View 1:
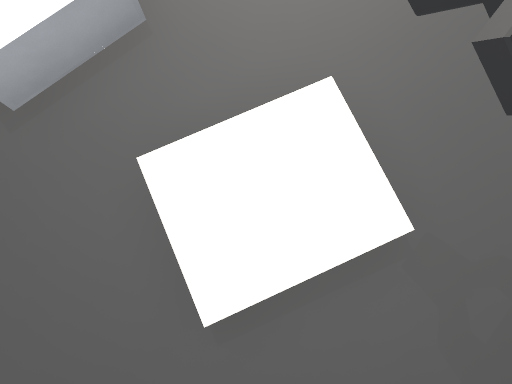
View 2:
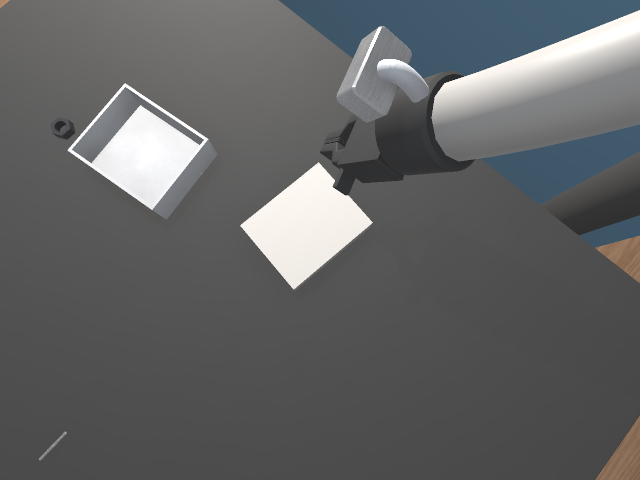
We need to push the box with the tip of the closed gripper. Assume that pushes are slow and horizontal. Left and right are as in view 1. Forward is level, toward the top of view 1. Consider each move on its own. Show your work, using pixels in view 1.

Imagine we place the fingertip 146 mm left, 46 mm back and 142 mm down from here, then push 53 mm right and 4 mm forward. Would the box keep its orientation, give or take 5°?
Center of mass: (271, 197)
Path: (104, 205) to (189, 198)
Looking along the push, its line passes 1 mm left of the center of mass.
That leaves almost no lever to turn it.
Answer: Yes.

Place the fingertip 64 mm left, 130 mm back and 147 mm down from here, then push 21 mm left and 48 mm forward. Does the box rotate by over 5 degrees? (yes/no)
Center of mass: (271, 197)
Path: (234, 347) to (200, 265)
Looking along the push, its line passes 58 mm left of the center of mass.
Pushing on the left turns it clockwise.
Answer: yes

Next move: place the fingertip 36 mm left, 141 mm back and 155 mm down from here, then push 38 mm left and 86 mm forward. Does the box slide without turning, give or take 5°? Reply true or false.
Center of mass: (271, 197)
Path: (281, 365) to (220, 223)
Looking along the push, its line passes 37 mm left of the center of mass.
Pushing on the left turns it clockwise.
Answer: false
